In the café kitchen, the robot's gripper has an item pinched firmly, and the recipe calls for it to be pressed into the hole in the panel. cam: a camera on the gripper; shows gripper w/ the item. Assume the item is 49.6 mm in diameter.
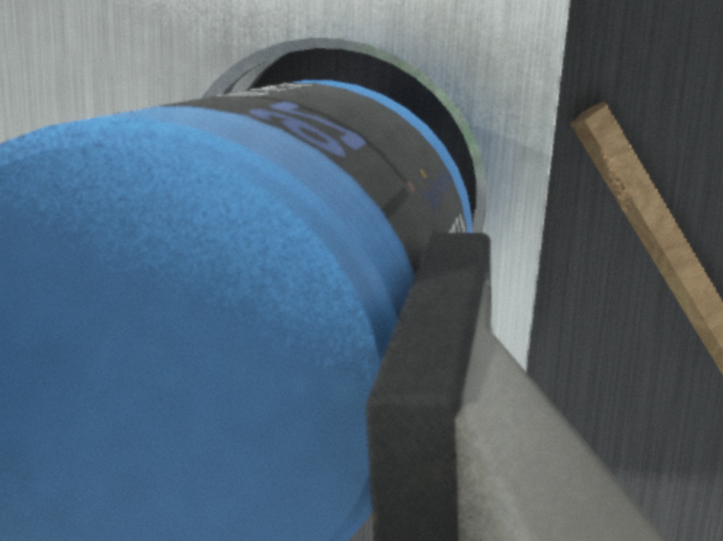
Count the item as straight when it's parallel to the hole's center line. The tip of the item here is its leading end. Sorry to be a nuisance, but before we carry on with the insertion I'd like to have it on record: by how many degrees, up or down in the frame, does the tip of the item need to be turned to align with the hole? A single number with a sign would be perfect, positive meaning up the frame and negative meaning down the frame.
+6°

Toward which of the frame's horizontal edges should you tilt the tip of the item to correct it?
Toward the top edge

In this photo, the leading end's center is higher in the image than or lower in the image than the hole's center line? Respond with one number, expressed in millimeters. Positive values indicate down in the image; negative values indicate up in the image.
2.4

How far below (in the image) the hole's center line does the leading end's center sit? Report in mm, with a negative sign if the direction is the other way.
2.4

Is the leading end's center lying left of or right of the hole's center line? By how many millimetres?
right, 1.6 mm

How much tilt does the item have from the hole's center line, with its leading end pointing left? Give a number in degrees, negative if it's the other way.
0

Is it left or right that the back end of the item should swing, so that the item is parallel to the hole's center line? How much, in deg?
0°
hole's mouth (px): (333, 193)
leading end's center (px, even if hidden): (328, 226)
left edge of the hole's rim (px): (190, 194)
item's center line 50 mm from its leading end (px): (218, 318)
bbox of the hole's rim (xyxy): [189, 49, 475, 324]
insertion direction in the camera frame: [-0.01, -0.31, 0.95]
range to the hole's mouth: 16.4 cm
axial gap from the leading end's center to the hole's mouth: 11.5 mm
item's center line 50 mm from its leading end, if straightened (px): (226, 360)
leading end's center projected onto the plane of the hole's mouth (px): (343, 206)
